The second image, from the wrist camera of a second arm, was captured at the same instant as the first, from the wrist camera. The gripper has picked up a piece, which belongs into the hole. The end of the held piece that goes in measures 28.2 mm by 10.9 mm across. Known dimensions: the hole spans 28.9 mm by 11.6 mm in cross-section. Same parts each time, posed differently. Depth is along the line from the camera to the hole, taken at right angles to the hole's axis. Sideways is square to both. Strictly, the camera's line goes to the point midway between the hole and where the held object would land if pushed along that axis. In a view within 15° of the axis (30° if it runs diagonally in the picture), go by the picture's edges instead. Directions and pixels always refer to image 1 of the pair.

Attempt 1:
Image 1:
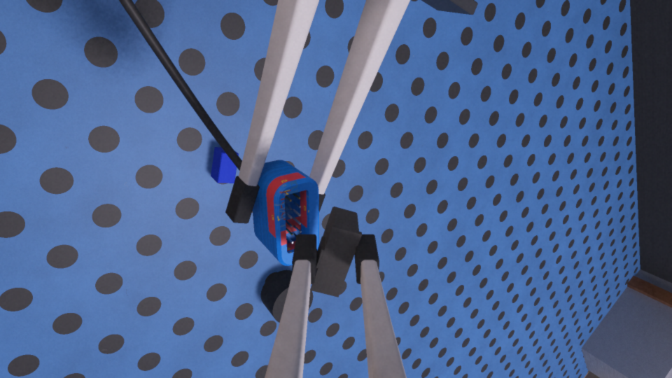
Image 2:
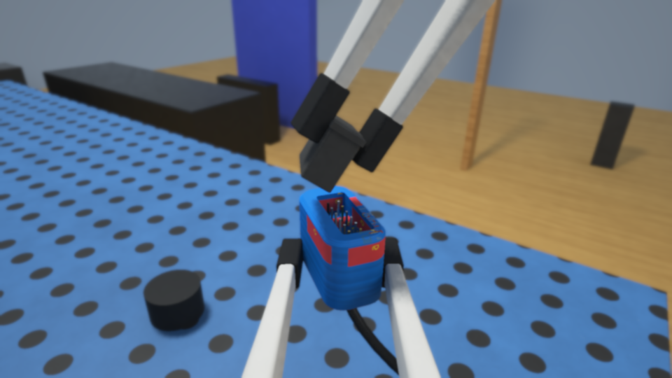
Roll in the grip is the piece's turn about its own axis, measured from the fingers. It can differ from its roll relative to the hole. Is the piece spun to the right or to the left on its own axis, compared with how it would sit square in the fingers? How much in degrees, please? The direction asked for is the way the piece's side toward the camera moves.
right, 16.9 deg

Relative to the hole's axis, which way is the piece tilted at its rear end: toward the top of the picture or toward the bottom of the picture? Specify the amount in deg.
down, 23.6 deg

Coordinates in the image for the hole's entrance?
(297, 222)

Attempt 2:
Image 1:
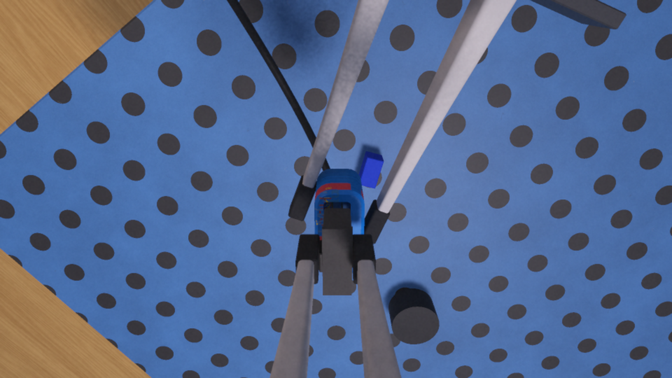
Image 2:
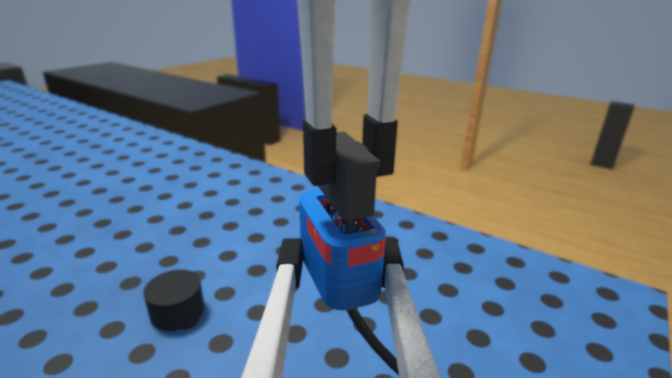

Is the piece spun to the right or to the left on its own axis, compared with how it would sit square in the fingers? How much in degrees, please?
0.0 deg

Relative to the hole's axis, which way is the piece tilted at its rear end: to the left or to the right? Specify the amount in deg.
0.0 deg

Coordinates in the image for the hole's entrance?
(337, 232)

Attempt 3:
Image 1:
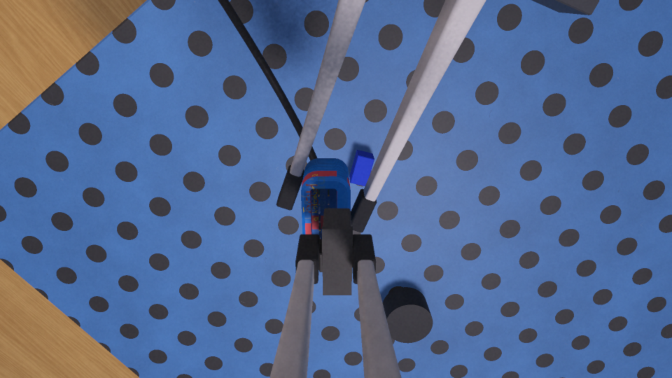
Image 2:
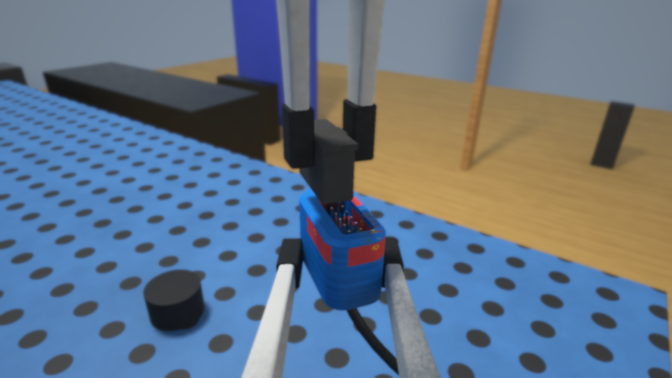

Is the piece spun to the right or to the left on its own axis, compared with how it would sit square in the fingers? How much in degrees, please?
0.0 deg

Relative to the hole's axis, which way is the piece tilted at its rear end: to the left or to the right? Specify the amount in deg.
left, 0.7 deg

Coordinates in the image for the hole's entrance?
(324, 218)

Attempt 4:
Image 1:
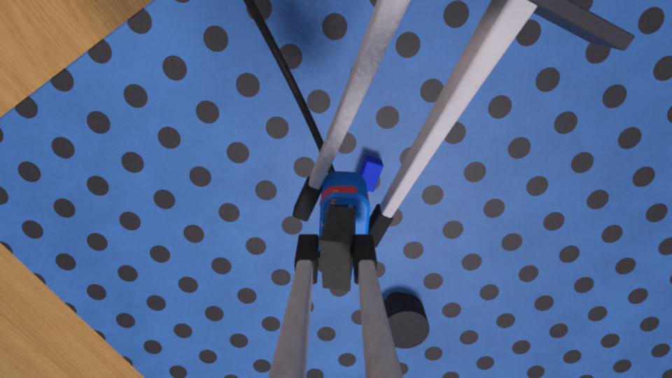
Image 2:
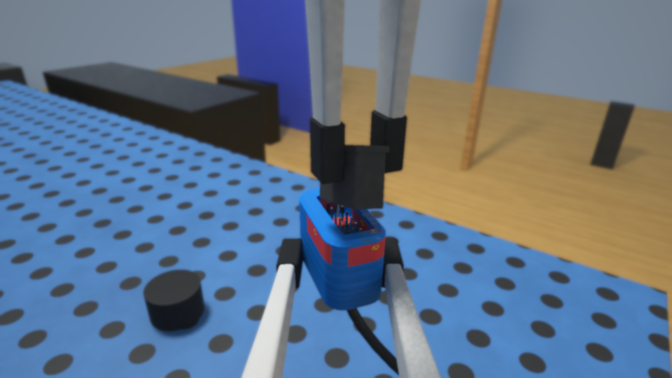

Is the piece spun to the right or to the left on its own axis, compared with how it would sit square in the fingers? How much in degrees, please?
left, 1.5 deg

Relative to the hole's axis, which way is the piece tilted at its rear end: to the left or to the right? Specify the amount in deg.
left, 9.8 deg

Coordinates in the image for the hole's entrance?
(341, 234)

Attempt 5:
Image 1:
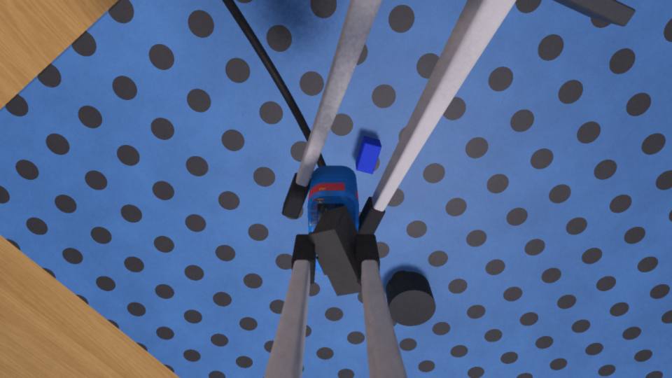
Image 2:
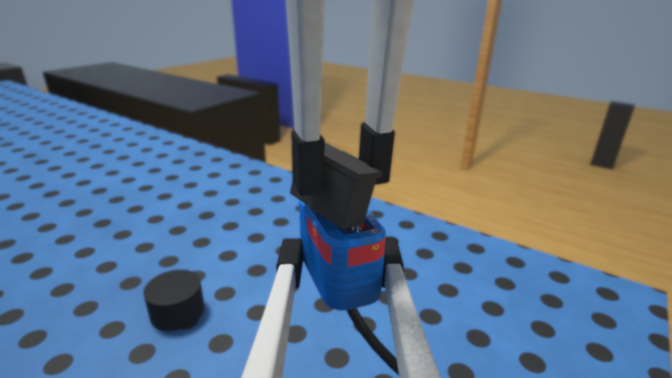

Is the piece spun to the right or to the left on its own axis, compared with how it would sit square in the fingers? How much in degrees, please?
left, 22.9 deg

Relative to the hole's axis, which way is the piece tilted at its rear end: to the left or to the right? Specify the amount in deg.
left, 13.9 deg

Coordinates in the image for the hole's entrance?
(331, 232)
